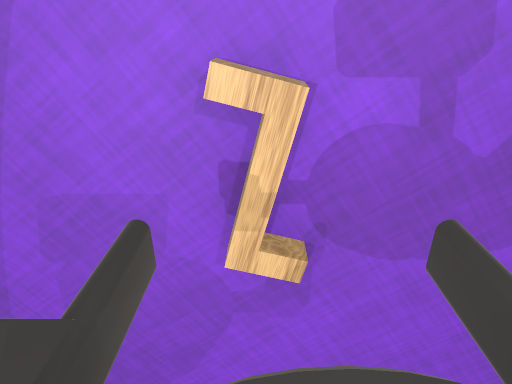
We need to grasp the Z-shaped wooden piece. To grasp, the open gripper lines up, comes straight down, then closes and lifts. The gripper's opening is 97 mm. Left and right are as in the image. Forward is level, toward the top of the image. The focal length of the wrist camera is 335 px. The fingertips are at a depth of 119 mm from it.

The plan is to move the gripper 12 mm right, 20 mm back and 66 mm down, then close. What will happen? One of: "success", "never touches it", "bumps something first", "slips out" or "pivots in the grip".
success
